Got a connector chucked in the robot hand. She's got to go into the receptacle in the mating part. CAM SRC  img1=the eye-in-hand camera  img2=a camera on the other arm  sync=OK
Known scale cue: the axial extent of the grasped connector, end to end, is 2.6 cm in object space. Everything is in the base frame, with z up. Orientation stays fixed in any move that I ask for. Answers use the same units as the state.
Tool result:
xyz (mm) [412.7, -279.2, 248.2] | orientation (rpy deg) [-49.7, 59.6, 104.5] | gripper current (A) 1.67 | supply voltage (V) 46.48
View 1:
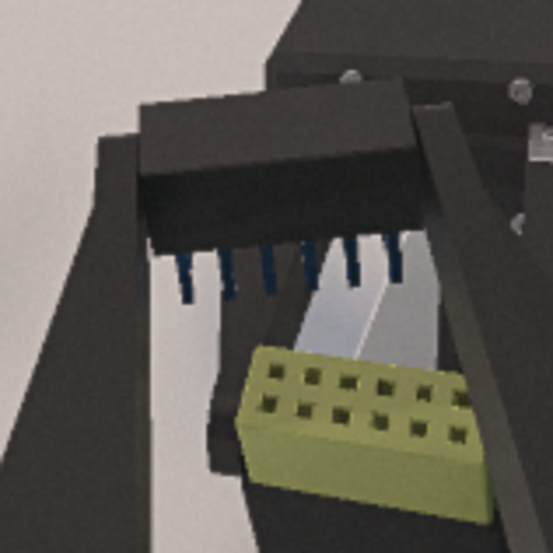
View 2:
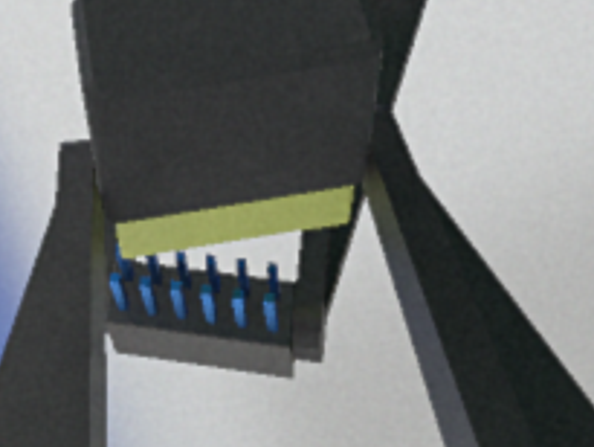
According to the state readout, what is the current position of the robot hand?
[412.7, -279.2, 248.2]
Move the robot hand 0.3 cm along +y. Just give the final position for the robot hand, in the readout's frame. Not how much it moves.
[412.7, -276.2, 248.2]
